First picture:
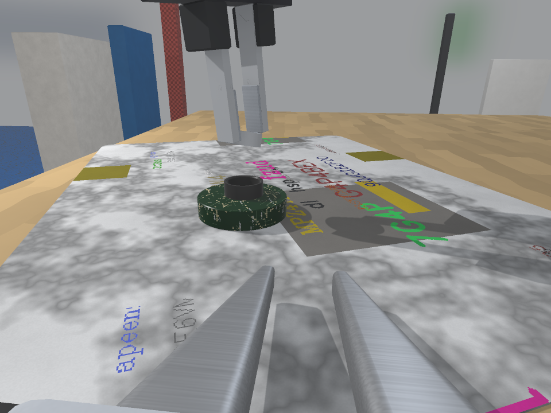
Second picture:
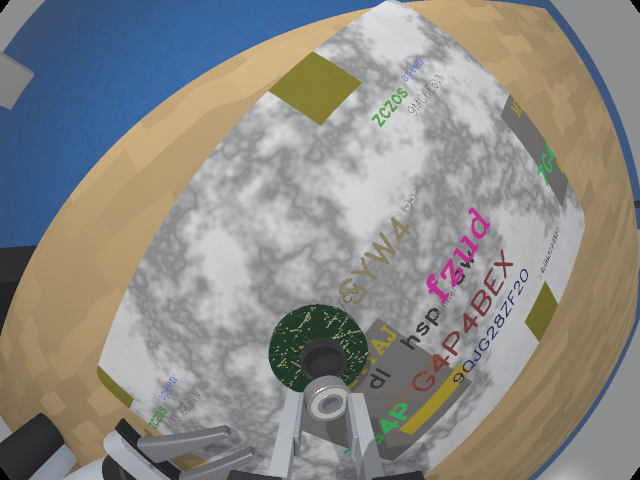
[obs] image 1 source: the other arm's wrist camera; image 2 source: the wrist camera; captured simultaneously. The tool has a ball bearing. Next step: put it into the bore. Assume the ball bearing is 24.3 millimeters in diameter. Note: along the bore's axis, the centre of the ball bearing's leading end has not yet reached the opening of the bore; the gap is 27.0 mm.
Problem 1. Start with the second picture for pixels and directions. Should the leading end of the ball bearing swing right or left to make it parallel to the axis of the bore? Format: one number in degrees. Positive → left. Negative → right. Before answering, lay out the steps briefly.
Leading end at (324, 394)
10 mm back along its center line: (331, 404)
If it were straight, that would be at (326, 405)
The difference has a component of 4.3 px right
At about 2.03 px/mm, that's 4.3 / 2.03 = 2.1 mm
Its back end leans asin(2.1 / 10) = 12° that way, so its leading end points left
Final answer: -12

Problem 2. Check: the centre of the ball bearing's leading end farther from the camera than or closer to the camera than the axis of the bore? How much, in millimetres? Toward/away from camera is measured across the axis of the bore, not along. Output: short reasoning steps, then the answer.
The second picture: leading end at (324, 394), bore at (324, 364)
The first picture: leading end at (243, 145), bore at (243, 180)
Let g be the gap along the axis, d the offset away from the second picture's camera, and s the offset to the right in the second picture
s ≈ -3.0 mm
In the second picture it looks 16.3 mm out along the axis: 0.52 g + 0.85 d + 0.02 s = 16.3
In the first picture it looks 24.8 mm out along the axis: 0.96 g - 0.15 d + 0.24 s = 24.8
Solving: g = 27.0 mm, d = 2.7 mm
Final answer: farther, 2.7 mm

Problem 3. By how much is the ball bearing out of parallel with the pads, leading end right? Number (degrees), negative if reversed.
-18
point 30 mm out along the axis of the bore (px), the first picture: (242, 140)
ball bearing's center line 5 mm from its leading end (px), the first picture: (244, 138)
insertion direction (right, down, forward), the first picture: [-0.01, 0.93, 0.36]
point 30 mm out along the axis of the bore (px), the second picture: (330, 392)
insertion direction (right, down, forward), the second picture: [-0.09, -0.03, 1.00]
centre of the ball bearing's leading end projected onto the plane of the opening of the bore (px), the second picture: (319, 368)
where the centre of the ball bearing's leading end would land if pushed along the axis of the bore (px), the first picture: (244, 181)

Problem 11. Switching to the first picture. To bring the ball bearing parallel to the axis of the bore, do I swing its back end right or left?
left

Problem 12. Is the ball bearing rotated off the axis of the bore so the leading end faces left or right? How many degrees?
left, 7°
